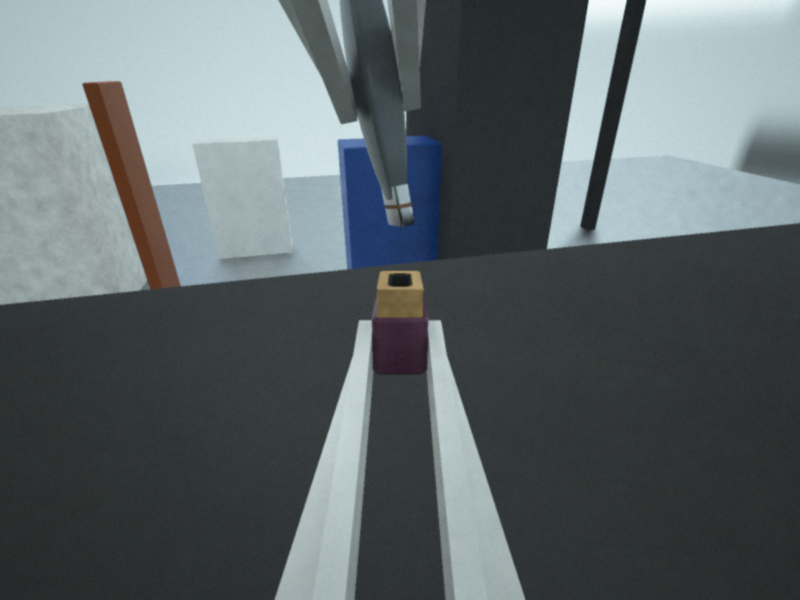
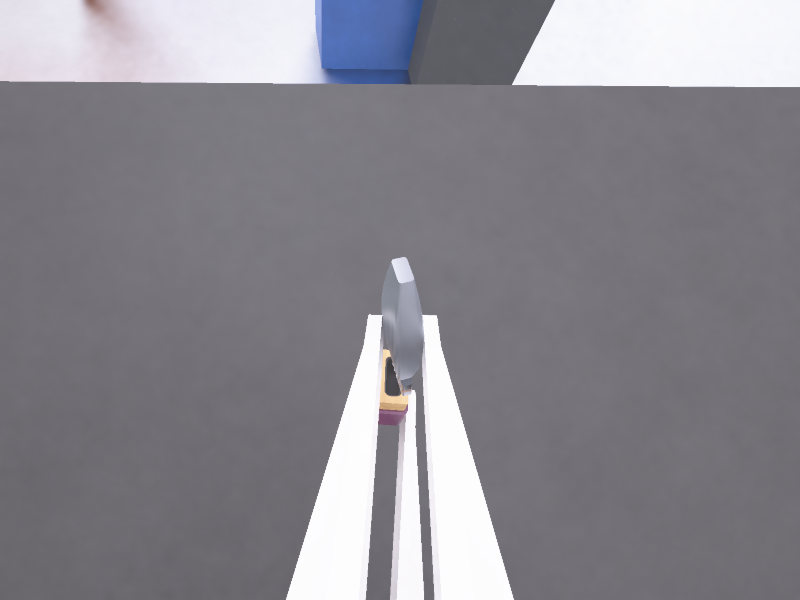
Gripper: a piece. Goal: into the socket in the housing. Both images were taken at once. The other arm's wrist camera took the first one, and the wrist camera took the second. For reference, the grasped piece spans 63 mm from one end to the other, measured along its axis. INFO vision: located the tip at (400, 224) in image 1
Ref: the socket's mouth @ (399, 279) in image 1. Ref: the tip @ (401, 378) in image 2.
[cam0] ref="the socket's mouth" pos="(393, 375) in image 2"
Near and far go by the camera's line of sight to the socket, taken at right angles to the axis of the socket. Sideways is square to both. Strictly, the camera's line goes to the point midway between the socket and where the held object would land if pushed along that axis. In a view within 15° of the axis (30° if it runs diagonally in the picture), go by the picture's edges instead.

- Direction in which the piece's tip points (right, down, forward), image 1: [0.19, 0.94, 0.27]
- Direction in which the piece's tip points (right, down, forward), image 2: [0.00, 0.55, 0.84]

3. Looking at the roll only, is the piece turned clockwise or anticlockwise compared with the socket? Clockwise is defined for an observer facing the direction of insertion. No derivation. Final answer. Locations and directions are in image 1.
Anticlockwise

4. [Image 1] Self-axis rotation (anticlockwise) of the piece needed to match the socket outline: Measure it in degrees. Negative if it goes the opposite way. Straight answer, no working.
-16

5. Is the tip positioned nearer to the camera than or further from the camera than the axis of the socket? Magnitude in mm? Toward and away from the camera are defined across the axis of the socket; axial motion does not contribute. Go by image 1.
7.6 mm nearer

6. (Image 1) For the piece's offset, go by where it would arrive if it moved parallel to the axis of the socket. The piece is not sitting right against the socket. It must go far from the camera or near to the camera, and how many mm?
Far from the camera, by 7.6 mm.
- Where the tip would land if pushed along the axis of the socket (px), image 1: (400, 286)
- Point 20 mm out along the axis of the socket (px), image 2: (403, 354)
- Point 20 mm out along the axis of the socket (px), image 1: (399, 208)
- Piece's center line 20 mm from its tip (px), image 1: (385, 143)

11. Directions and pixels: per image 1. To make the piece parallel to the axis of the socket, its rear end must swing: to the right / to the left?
Right

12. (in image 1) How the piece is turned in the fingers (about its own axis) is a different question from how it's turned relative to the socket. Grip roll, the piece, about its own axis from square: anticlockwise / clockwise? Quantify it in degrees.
16° anticlockwise
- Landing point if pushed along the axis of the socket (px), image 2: (393, 394)
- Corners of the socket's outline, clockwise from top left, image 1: (391, 273), (408, 273), (410, 286), (389, 286)
